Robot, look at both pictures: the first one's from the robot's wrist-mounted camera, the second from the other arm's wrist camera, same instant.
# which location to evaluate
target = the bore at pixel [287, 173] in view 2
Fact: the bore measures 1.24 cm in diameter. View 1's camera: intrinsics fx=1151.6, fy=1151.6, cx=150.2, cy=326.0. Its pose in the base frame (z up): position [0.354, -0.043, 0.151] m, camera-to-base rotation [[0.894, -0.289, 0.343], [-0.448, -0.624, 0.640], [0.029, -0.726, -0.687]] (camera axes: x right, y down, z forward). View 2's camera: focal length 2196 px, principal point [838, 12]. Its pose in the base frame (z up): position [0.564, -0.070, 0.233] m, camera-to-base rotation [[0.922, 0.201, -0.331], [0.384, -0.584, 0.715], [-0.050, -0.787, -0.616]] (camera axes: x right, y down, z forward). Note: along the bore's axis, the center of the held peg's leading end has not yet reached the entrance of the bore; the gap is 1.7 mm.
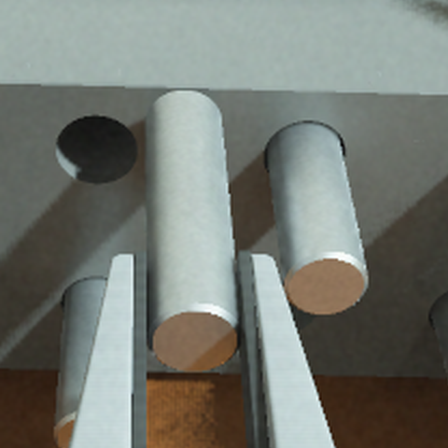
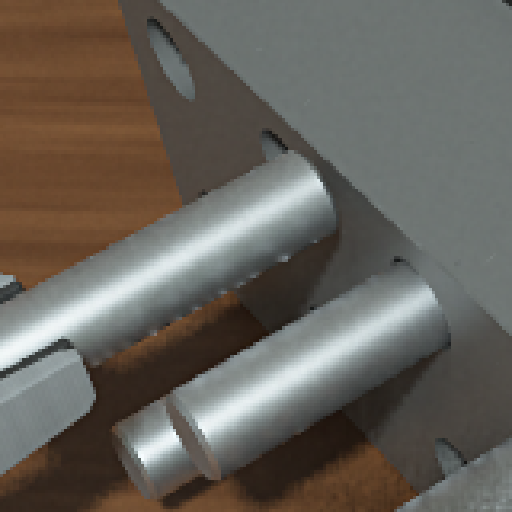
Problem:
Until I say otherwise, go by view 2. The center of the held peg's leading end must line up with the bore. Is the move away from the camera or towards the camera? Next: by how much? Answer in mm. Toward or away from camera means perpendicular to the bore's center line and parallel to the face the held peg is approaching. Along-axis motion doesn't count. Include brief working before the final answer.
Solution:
View 2: tip at [315, 189], bore at [287, 173]
View 1: tip at [183, 120], bore at [96, 150]
Let g be the gap along the axis, d the offset away from view 2's camera, and s the offset downward in view 2
s ≈ 3.4 mm
In view 2 it looks -2.0 mm out along the axis: 0.97 g + 0.26 d = -2.0
In view 1 it looks 12.3 mm across the axis (right is positive): -0.71 d + 0.7 s = 12.3
Solving: g = 1.7 mm, d = -14.0 mm
Answer: 14.0 mm away
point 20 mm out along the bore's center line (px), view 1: [91, 234]
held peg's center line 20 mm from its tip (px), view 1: [187, 204]
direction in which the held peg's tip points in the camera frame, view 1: [-0.01, -0.69, 0.73]
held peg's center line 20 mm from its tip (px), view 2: [164, 272]
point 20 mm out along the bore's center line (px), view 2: [141, 250]
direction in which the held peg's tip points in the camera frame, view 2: [0.75, -0.44, 0.50]
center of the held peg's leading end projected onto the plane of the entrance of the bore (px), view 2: [328, 182]
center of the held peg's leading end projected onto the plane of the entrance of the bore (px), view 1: [182, 114]

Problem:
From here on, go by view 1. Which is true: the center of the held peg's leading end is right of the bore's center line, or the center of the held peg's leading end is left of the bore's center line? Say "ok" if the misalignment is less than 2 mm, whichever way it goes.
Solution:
right
